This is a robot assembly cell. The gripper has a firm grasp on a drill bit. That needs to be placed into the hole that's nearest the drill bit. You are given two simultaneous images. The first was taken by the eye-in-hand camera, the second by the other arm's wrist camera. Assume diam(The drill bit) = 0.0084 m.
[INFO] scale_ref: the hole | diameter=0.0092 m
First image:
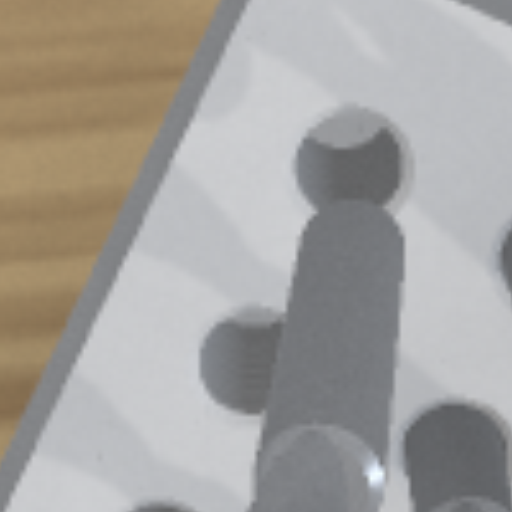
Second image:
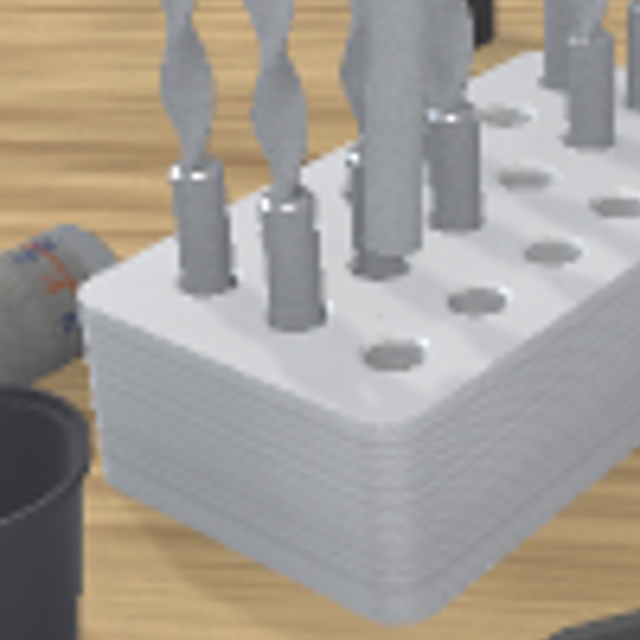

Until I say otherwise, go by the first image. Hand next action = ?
Tilt the drill bit's rear end 5 degrees to the right and 3 degrees toward the viewer, pivoting on its leading end. Move the drill bit 2 mm toward the viewer. Then guide it straight in.
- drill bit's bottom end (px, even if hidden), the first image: (352,246)
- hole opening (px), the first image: (349,169)
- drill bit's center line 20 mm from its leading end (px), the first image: (339,340)
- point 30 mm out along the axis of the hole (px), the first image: (358,275)
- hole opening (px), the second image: (394,351)
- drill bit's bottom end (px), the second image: (392,249)
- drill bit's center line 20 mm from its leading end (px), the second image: (395,118)
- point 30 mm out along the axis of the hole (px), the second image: (381,163)
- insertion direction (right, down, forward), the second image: [0.06, 0.91, 0.40]
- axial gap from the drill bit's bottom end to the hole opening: 16 mm
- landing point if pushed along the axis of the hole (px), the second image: (398,344)
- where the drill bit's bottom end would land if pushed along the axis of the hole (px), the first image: (348,193)

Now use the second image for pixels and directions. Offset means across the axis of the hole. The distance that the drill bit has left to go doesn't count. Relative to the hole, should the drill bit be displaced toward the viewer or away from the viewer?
Toward the viewer
